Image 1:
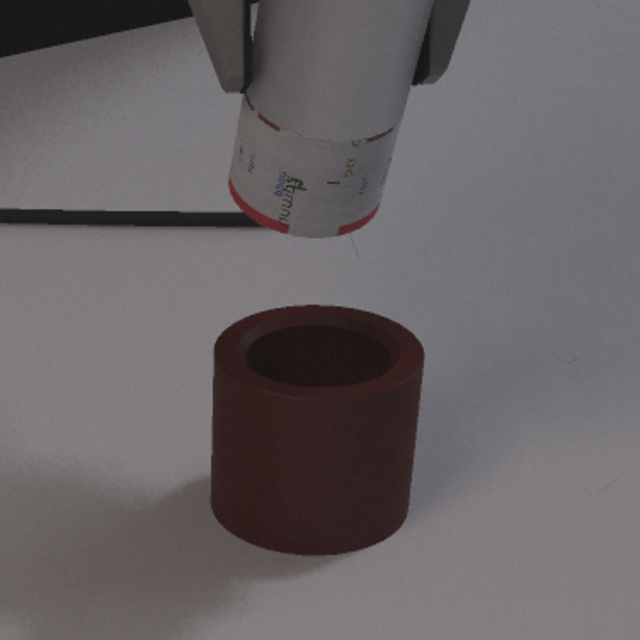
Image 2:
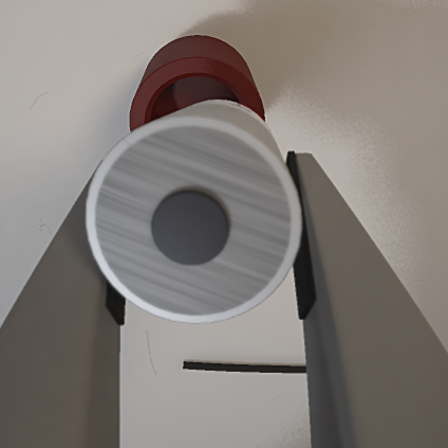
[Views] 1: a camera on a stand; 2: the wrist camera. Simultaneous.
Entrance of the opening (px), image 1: [318, 349]
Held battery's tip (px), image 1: [304, 190]
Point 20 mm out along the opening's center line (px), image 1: [323, 268]
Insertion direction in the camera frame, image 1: [0.04, 0.80, 0.60]
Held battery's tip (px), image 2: [217, 160]
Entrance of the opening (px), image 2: [197, 124]
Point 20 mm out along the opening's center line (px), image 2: [196, 146]
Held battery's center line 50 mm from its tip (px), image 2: [198, 207]
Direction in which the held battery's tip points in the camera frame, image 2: [0.09, -0.12, 0.99]
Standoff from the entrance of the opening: 40.4 mm
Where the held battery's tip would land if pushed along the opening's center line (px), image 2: [213, 111]
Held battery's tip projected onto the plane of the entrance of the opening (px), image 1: [294, 359]
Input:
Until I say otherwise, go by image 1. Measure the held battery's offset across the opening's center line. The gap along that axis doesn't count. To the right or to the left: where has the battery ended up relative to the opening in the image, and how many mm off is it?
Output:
To the left, 5.2 mm
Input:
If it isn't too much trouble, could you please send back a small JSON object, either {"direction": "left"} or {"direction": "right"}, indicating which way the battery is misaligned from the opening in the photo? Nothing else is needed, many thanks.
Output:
{"direction": "left"}
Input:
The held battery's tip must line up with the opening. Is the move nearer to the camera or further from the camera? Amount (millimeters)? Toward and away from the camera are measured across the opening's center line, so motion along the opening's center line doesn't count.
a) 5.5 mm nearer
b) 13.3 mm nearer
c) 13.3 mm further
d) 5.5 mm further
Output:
d
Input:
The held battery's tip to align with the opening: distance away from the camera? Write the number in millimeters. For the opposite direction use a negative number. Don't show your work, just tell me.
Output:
5.5
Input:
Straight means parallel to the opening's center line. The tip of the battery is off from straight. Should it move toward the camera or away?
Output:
toward
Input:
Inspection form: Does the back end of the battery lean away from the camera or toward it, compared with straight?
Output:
The back end leans 15° toward the camera.
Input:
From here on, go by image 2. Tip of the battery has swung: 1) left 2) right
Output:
2
